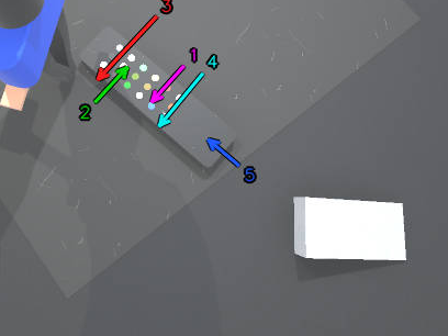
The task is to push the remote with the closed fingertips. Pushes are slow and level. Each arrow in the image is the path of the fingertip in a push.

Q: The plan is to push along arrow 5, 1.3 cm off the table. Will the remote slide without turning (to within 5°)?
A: Yes.
